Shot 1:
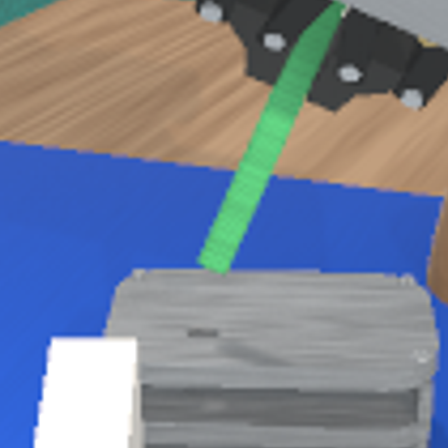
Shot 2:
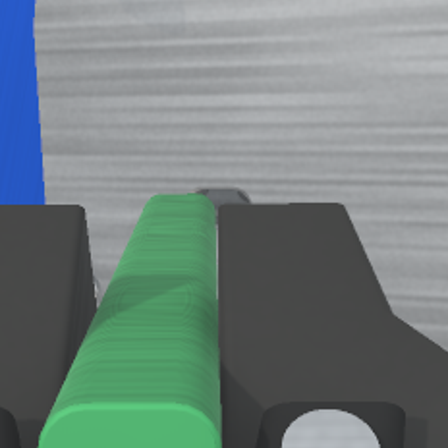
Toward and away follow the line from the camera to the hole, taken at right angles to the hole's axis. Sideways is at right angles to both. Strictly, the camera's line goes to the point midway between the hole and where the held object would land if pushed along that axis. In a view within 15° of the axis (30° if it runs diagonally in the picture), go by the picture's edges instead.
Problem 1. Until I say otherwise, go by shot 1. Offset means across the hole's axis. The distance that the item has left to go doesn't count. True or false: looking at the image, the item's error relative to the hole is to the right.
True
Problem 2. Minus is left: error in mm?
2.2 mm
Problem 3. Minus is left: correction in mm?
-2.2 mm
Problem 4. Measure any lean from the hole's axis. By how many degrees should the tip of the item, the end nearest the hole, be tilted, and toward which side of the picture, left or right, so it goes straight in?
22° to the right
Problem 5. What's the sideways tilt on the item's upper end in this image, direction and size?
Right, 22°
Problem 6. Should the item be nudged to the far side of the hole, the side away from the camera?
No
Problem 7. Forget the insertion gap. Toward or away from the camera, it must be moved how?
Toward the camera
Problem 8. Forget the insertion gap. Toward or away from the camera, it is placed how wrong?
Too far away from the camera
